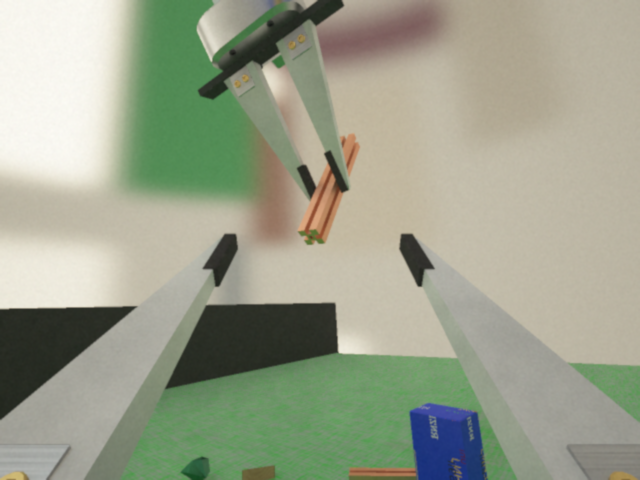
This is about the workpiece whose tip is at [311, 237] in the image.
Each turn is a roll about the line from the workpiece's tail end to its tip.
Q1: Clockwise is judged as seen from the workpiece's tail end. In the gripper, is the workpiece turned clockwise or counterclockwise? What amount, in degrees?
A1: Counterclockwise, 6°

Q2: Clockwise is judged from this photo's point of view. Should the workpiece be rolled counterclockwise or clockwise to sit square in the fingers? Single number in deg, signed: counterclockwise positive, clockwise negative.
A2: 6
